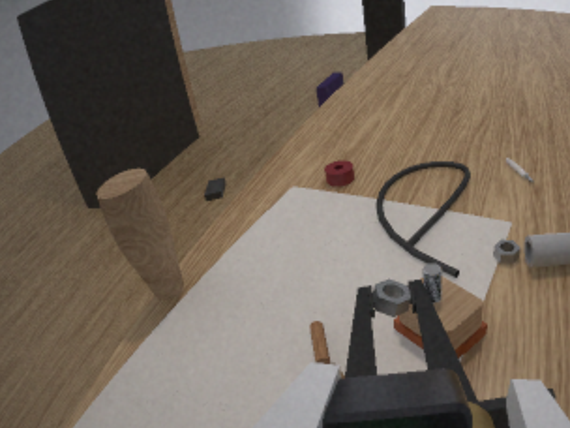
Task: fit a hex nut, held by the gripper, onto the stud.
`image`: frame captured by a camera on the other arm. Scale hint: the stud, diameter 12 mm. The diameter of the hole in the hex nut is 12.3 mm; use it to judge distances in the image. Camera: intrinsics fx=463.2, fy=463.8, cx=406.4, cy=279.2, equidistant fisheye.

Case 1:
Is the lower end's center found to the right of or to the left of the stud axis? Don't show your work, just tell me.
left
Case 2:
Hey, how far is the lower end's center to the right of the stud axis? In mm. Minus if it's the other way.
-26.7
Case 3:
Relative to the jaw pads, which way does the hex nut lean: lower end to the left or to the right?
left
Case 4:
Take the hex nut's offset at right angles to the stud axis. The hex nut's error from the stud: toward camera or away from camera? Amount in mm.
Toward camera, 32.4 mm.
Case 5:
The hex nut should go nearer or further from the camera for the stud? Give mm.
Further, 32.4 mm.
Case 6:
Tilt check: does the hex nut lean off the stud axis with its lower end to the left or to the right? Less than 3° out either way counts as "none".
left
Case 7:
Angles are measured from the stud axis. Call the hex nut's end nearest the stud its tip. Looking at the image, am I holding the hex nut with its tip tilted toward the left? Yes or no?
Yes
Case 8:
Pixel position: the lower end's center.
[389, 304]
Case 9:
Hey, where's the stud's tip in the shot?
[432, 268]
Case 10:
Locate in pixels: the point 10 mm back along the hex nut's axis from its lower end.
[393, 291]
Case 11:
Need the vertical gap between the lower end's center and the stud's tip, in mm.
3.1 mm
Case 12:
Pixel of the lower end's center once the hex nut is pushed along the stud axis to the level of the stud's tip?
[390, 308]
